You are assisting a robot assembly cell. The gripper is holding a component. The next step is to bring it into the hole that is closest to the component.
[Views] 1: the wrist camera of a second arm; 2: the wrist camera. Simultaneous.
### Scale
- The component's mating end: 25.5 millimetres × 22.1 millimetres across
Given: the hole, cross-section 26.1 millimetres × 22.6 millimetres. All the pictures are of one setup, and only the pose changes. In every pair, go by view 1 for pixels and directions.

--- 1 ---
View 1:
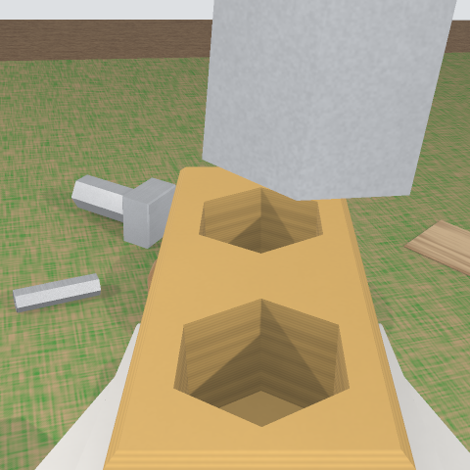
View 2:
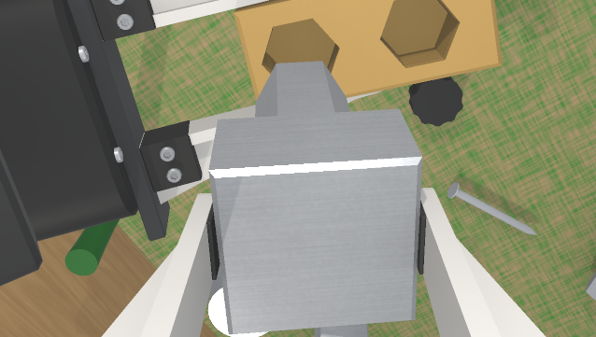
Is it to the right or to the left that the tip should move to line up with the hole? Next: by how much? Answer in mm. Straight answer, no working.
left, 5.5 mm
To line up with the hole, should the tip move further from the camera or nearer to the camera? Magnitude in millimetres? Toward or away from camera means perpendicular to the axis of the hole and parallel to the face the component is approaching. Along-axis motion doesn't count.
further, 0.1 mm
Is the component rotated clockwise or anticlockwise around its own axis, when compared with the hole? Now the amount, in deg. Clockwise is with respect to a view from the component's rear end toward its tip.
clockwise, 10°
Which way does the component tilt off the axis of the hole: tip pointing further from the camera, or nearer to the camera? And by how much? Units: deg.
nearer, 3°

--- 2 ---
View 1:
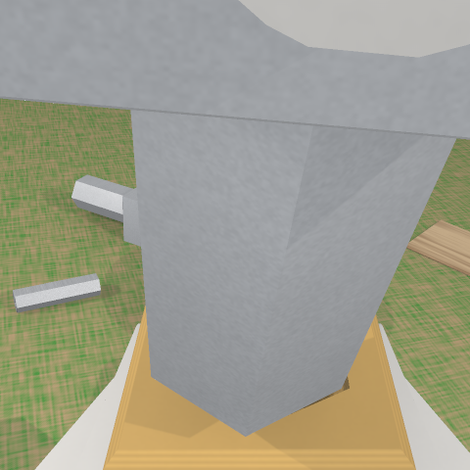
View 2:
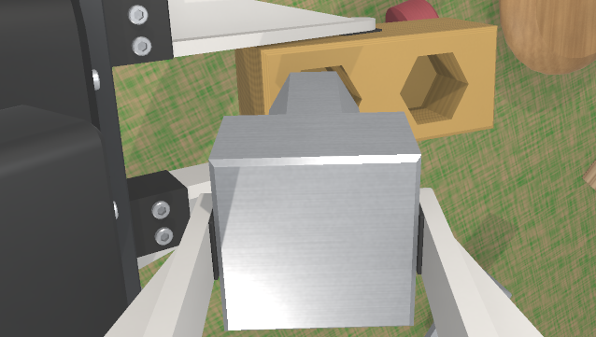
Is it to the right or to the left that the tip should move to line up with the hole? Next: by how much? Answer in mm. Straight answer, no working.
right, 1.6 mm
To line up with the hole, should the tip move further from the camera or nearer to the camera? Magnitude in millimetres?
further, 6.4 mm
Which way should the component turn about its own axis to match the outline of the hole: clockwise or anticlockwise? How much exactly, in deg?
0°
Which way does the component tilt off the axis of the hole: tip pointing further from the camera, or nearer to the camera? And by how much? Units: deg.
further, 22°

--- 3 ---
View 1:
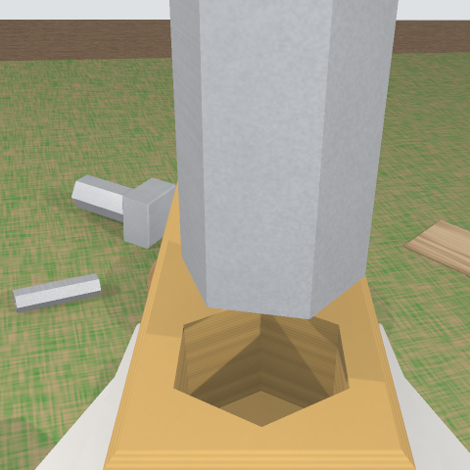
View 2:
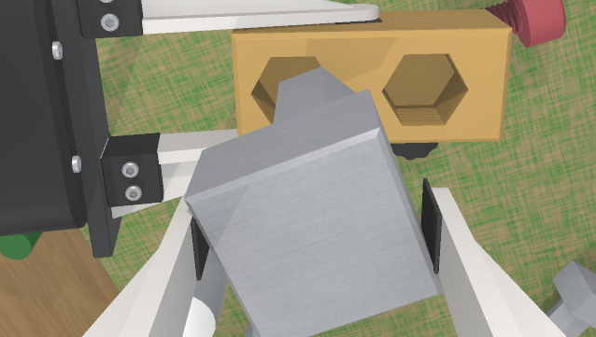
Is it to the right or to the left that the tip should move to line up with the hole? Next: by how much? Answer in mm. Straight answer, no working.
left, 1.3 mm
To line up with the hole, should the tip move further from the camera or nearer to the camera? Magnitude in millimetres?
nearer, 6.2 mm
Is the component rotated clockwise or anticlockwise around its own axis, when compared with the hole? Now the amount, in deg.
anticlockwise, 20°
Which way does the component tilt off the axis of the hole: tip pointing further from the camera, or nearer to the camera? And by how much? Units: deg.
nearer, 1°
